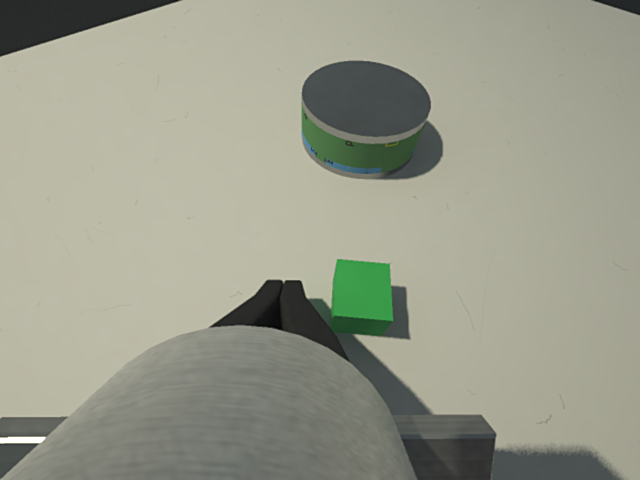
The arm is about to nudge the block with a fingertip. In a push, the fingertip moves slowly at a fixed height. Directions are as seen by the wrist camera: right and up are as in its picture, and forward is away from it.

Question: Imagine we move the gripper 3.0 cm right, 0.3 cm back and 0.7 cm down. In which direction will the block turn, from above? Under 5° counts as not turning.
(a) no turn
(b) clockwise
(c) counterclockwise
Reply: c

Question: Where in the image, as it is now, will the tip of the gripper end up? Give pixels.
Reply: [346, 314]

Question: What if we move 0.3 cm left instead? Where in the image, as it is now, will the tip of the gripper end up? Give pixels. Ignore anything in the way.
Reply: [277, 298]

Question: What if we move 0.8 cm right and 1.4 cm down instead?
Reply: [300, 328]

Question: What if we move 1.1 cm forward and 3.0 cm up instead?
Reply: [286, 234]
